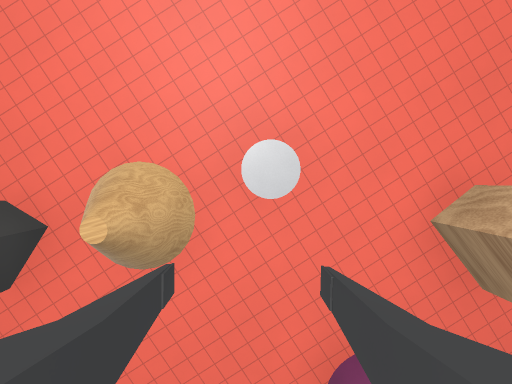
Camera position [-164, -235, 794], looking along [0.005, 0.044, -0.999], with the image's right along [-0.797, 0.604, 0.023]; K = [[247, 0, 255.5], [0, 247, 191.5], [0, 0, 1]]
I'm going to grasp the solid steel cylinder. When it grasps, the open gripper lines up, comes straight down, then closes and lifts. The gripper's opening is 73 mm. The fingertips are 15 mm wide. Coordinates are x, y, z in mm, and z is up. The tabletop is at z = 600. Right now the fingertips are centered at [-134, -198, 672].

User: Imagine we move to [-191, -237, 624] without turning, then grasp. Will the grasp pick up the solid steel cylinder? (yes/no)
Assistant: yes
